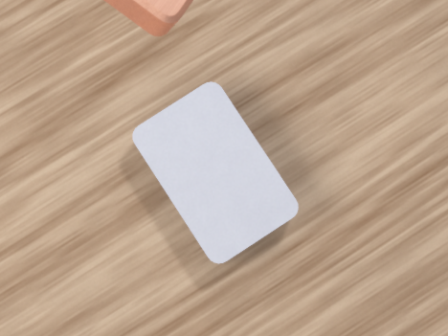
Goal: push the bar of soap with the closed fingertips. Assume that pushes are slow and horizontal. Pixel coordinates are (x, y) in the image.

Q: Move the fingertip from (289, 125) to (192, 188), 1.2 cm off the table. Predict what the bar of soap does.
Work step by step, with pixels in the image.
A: In the image, it goes mostly left.
The center of mass is at (214, 174).
The push's line passes through the center of mass.
Pushing left, through the center of mass, slides it with almost no turn.
Answer: It slides along with almost no turn.
